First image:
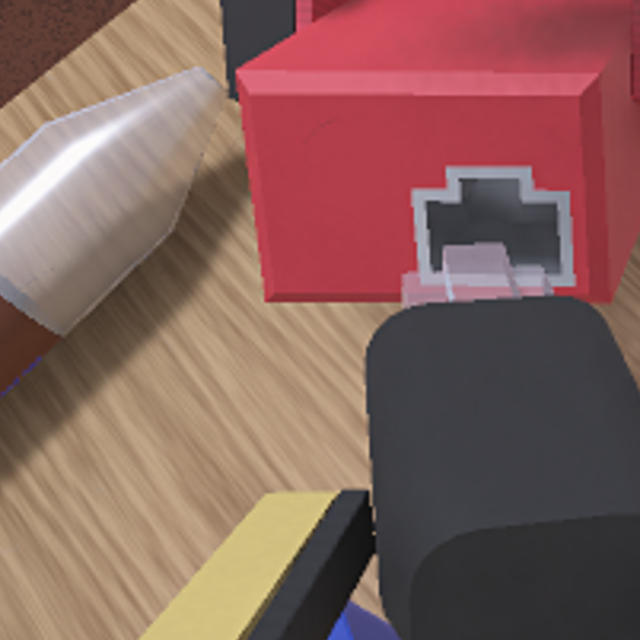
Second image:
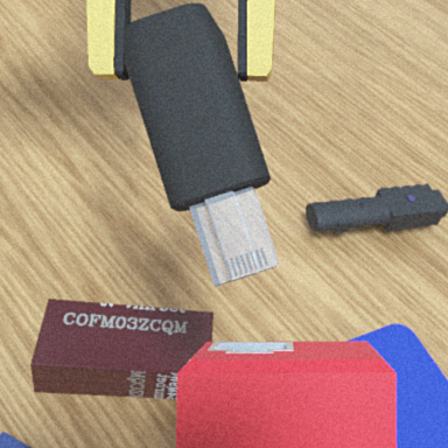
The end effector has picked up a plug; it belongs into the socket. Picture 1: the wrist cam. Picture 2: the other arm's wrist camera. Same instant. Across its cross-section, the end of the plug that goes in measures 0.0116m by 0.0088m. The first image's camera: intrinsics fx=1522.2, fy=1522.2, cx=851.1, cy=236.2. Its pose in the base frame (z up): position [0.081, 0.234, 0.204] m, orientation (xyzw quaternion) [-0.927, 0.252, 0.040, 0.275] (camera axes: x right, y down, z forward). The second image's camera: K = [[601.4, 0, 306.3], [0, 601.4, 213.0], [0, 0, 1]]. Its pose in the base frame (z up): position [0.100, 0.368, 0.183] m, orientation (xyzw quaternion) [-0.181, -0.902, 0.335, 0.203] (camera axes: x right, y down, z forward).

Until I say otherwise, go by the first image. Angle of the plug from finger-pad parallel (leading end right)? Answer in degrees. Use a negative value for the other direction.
-18
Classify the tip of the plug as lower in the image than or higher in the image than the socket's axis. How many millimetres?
lower, 2 mm
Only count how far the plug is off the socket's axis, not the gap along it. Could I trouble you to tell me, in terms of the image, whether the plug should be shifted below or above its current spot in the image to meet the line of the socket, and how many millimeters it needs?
Above, 2 mm
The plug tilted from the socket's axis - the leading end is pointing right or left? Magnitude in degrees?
left, 18 deg
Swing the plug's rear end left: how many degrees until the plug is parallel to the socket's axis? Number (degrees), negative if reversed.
18
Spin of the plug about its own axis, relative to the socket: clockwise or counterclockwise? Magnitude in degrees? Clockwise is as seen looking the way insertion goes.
clockwise, 3 deg
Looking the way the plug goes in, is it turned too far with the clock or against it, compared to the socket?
With it
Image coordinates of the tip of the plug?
[474, 304]
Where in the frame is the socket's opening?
[494, 238]
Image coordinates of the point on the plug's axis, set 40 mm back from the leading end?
[533, 530]
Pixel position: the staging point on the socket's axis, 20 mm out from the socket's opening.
[439, 321]
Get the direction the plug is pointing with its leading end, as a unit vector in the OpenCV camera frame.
[-0.31, -0.31, 0.90]
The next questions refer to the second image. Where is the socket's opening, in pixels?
[252, 346]
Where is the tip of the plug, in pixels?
[248, 275]
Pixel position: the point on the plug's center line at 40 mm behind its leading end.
[181, 66]
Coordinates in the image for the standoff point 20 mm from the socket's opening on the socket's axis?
[252, 232]
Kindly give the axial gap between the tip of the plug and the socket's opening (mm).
12 mm
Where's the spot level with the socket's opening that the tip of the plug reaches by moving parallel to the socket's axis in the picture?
[247, 344]
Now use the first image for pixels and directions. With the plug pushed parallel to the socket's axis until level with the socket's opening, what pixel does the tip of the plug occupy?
[504, 254]
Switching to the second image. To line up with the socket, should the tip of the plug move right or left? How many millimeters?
right, 1 mm
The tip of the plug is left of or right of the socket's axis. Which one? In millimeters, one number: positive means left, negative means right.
1
